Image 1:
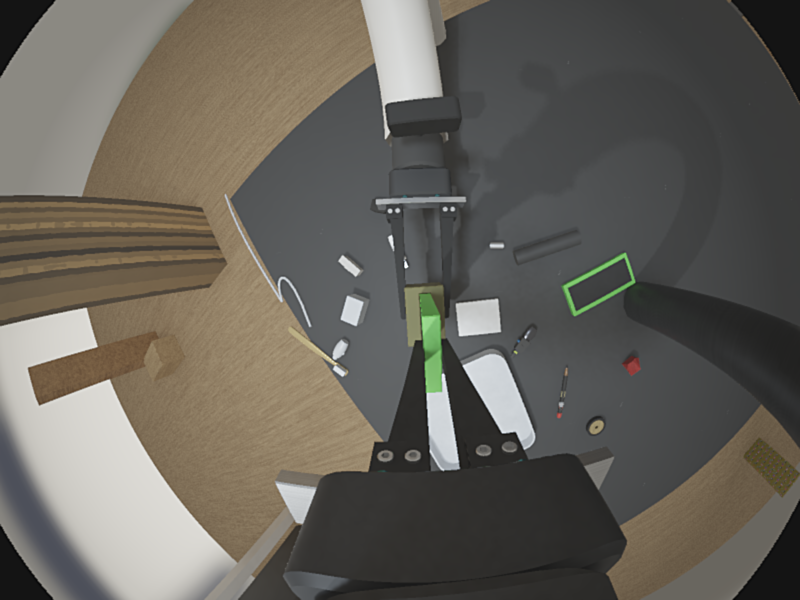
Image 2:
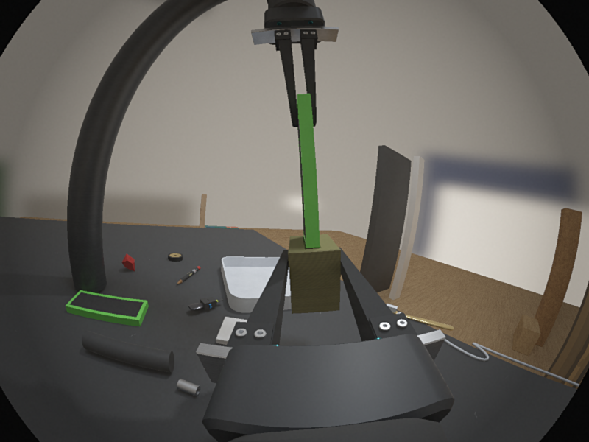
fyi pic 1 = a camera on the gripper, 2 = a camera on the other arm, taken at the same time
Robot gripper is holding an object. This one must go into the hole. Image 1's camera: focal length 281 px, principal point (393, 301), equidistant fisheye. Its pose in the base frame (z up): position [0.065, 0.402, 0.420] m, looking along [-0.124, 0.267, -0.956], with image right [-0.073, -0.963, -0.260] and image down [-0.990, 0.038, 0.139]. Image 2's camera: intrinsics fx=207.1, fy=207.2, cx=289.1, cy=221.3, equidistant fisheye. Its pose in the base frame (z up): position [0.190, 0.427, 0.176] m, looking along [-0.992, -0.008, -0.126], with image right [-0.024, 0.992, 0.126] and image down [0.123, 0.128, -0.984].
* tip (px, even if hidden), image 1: (426, 317)
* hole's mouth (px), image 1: (426, 317)
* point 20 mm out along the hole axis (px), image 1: (426, 321)
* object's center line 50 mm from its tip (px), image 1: (428, 328)
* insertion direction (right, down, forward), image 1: [0.08, -0.13, 0.99]
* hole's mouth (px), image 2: (310, 241)
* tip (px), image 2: (310, 241)
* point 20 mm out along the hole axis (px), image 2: (309, 219)
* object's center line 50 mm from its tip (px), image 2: (308, 184)
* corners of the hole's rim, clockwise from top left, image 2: (303, 236), (314, 235), (320, 248), (305, 248)
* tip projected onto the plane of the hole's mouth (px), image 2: (310, 241)
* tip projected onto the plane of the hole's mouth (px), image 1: (426, 317)
